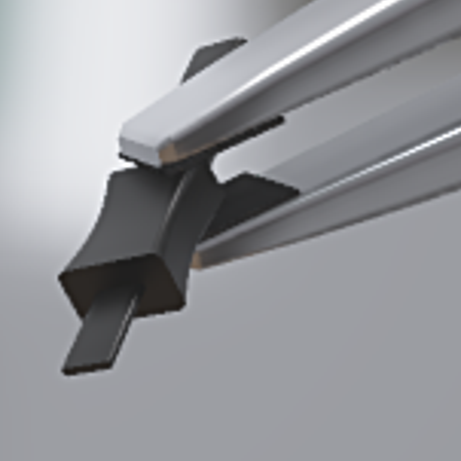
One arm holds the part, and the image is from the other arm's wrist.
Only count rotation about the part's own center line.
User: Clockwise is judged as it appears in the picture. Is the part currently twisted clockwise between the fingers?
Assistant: No
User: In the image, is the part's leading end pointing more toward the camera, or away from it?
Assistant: Toward
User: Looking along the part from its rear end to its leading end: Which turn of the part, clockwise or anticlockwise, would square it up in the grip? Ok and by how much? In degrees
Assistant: 11° anticlockwise
